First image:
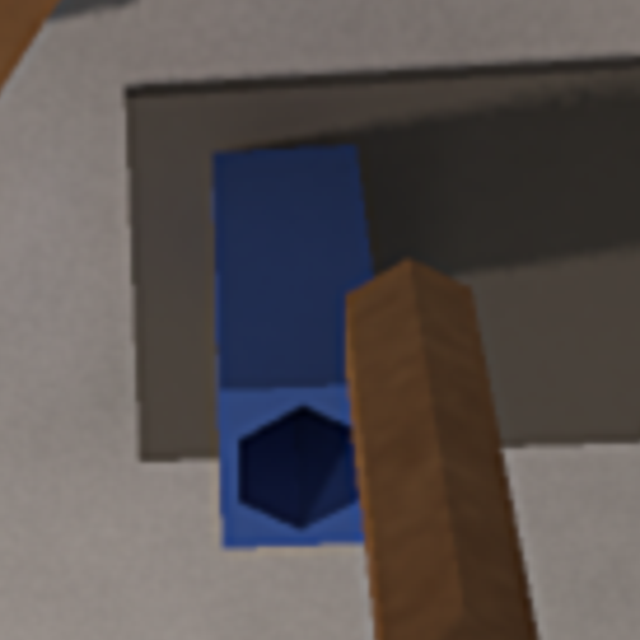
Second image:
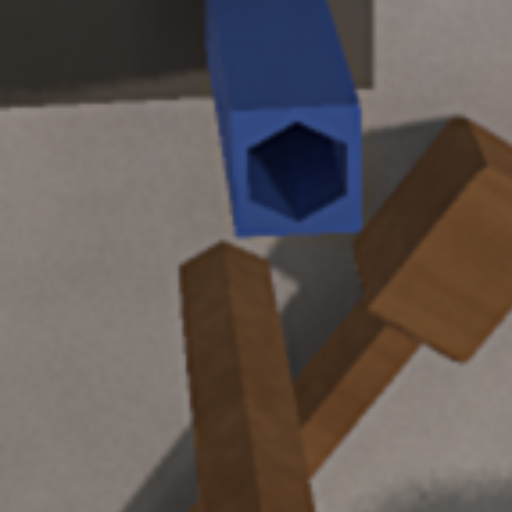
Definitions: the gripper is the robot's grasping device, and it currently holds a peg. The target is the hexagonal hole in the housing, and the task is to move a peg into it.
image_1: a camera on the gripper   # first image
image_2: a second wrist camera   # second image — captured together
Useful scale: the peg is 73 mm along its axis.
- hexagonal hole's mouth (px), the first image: (301, 468)
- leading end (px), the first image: (407, 322)
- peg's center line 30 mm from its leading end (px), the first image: (442, 558)
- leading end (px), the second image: (224, 283)
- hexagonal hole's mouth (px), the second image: (297, 172)
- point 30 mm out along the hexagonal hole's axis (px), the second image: (340, 357)
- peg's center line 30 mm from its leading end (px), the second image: (252, 485)
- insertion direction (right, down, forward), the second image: [0.00, -0.34, 0.94]
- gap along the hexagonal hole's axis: 0.2 mm
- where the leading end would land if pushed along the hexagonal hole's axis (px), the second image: (224, 282)
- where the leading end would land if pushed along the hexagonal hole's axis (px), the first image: (406, 321)
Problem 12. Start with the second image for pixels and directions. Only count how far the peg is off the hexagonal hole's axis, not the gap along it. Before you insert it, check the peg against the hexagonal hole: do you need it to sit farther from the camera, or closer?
Closer
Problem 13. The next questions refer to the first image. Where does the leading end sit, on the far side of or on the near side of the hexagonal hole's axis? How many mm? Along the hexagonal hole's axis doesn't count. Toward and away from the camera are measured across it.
near side, 10.6 mm
